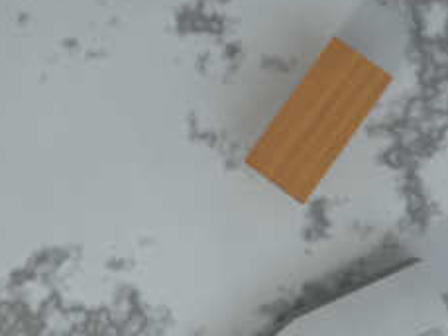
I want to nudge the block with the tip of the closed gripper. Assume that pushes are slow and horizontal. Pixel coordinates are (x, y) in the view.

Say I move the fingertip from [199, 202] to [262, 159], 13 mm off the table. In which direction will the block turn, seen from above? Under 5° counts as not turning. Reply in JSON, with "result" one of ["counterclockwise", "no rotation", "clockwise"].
{"result": "no rotation"}

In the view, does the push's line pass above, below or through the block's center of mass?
Through it

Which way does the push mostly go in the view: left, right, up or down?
right
